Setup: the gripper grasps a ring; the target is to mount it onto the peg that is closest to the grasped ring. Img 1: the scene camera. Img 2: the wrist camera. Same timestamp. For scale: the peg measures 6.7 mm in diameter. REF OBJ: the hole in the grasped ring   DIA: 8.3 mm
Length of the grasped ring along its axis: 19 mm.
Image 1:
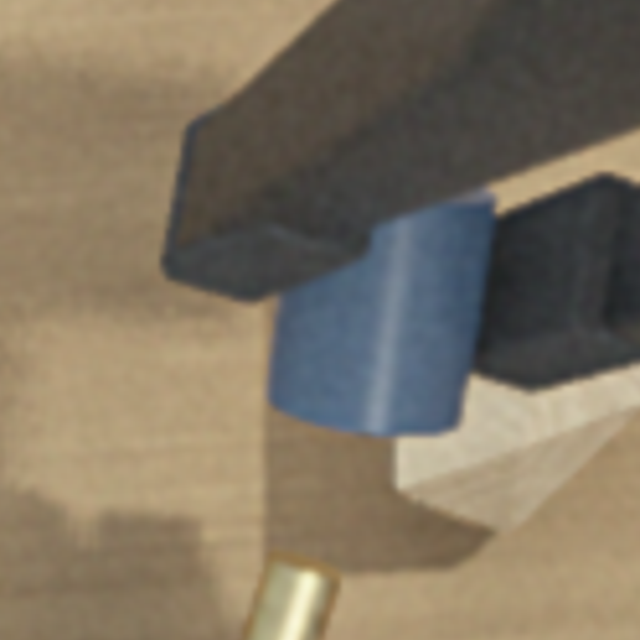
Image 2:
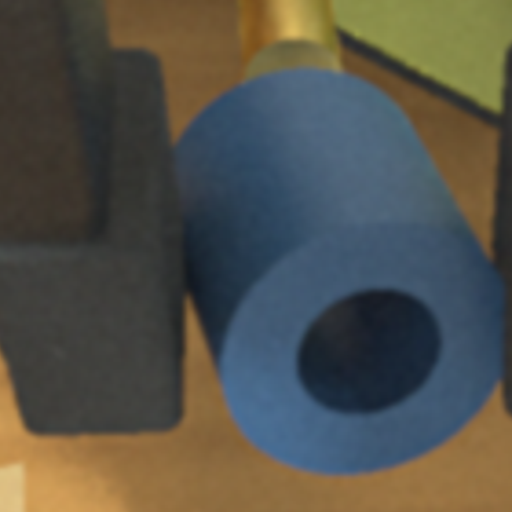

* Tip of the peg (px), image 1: [305, 564]
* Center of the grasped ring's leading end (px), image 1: [363, 411]
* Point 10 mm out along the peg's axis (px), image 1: [341, 451]
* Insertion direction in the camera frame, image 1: [-0.29, 0.92, 0.26]
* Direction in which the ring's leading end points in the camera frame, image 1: [-0.12, 0.93, 0.33]
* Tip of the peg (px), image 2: [293, 83]
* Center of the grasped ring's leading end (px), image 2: [291, 187]
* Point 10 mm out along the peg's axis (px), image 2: [302, 156]
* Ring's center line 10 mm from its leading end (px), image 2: [330, 270]
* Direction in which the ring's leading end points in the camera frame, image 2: [-0.27, -0.52, 0.81]
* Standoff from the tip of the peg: 1.4 cm
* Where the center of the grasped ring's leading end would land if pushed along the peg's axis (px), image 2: [281, 83]
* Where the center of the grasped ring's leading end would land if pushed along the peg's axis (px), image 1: [314, 566]
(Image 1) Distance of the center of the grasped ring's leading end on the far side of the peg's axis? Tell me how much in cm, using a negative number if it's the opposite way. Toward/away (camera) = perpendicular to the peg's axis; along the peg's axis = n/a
0.0
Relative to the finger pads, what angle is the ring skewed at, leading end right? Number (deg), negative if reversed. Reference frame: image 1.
13
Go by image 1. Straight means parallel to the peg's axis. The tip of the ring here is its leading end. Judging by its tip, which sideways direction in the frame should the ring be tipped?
Left
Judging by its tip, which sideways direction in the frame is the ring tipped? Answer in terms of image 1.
Right
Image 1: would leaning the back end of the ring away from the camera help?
yes
